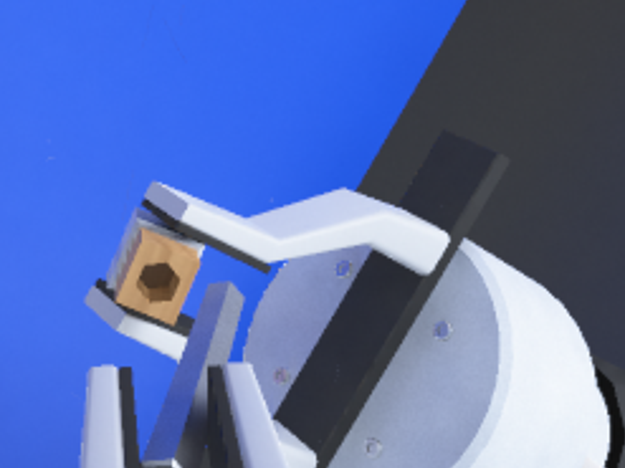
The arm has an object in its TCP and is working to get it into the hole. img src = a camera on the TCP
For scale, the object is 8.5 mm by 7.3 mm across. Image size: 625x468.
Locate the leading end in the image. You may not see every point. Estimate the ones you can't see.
[223, 299]
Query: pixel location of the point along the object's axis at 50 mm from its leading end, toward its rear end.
[189, 402]
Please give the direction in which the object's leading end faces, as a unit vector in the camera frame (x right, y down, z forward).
[0.25, -0.16, 0.96]
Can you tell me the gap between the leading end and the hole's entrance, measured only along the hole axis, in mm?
10 mm
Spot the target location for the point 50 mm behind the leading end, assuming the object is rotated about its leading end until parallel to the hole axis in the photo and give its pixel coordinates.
[258, 397]
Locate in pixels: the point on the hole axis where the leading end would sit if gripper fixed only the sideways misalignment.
[160, 297]
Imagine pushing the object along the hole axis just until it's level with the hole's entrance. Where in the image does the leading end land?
[217, 284]
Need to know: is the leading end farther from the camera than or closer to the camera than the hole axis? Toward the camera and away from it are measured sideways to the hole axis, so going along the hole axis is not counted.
farther
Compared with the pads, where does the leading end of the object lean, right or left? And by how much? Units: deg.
right, 13°
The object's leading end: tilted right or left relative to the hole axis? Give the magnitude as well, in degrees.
right, 12°
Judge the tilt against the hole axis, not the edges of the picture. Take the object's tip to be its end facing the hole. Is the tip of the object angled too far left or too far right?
Too far right
